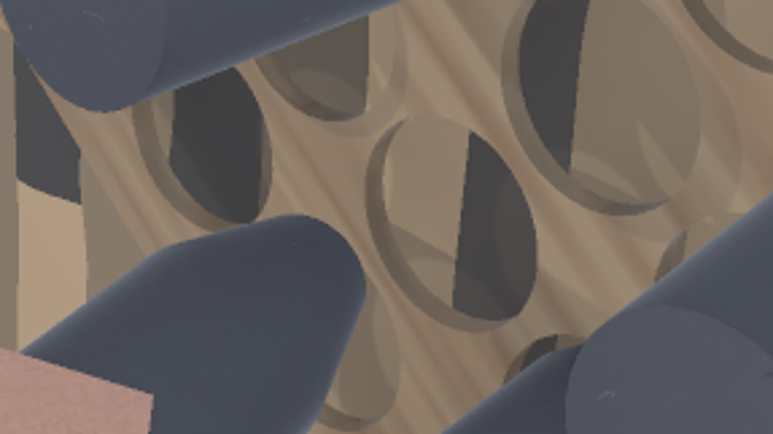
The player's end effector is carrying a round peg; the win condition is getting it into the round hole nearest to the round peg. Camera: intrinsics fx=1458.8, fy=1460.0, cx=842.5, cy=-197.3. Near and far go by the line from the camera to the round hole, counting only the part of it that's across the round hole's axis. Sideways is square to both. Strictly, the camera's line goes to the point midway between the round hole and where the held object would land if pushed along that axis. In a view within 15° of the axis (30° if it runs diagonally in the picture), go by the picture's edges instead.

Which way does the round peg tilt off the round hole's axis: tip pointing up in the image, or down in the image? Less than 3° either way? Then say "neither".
Up

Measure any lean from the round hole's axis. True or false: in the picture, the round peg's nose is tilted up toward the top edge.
True

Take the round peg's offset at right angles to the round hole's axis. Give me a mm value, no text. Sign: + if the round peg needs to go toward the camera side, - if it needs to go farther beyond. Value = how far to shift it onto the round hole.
-1.7

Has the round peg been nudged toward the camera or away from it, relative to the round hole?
Toward it

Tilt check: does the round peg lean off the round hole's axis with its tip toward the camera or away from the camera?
Away

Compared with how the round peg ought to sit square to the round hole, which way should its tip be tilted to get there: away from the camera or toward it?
Toward it

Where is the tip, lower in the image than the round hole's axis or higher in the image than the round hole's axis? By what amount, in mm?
Higher, 2.9 mm

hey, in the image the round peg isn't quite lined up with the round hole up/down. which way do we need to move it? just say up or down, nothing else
down
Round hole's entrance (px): (448, 224)
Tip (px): (306, 275)
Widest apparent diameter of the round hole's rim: 229 px
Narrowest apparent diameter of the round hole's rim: 156 px
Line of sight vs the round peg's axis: 45°
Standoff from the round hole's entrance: 20.0 mm
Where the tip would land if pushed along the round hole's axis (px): (445, 196)
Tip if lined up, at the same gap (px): (309, 306)
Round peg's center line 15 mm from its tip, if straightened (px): (177, 348)
